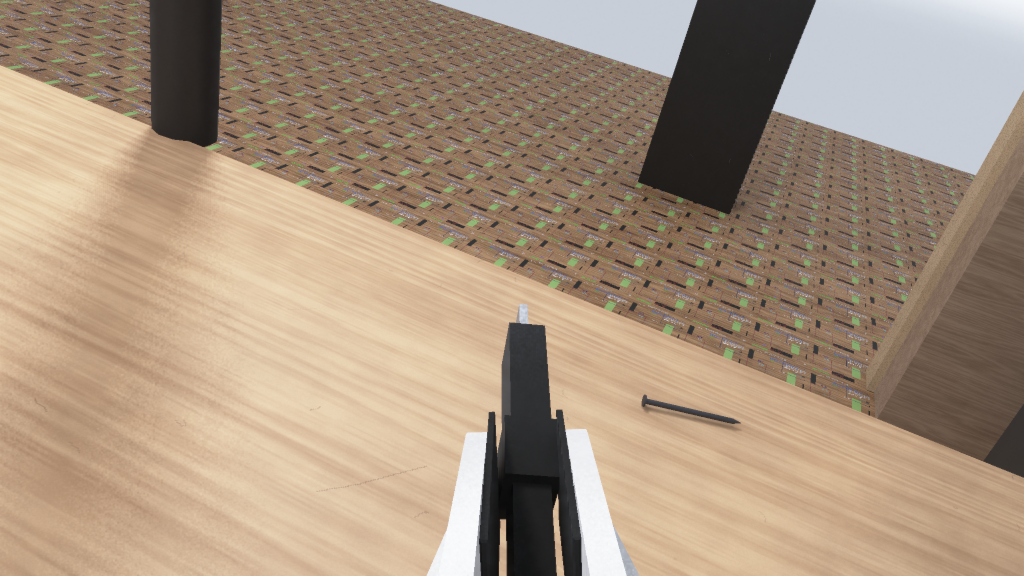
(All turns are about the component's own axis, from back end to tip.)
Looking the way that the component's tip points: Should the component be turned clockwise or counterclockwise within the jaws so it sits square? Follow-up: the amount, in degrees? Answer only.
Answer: Counterclockwise, 10°
